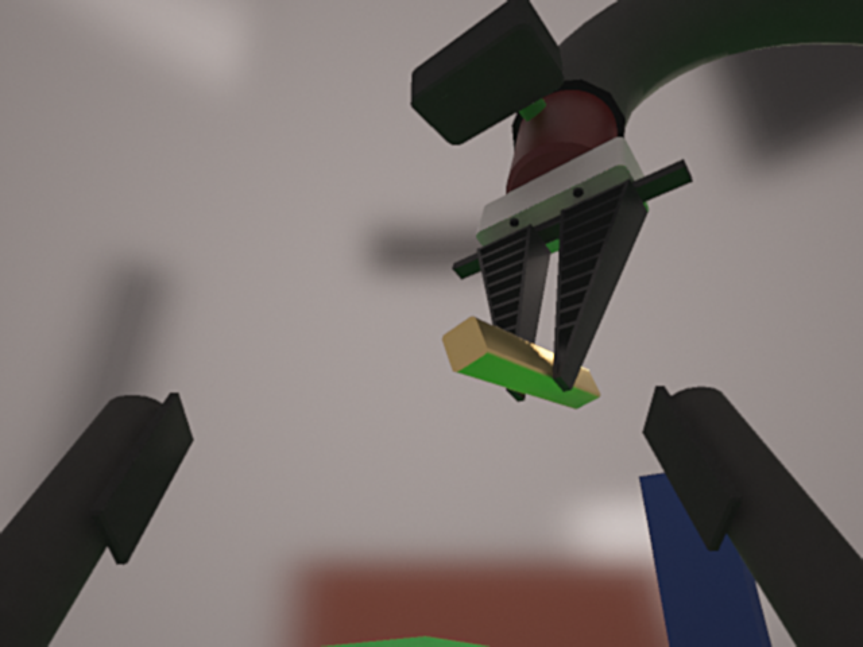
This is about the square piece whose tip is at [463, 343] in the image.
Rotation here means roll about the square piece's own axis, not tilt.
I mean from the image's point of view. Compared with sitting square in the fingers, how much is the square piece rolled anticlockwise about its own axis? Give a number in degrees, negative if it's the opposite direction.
15.8
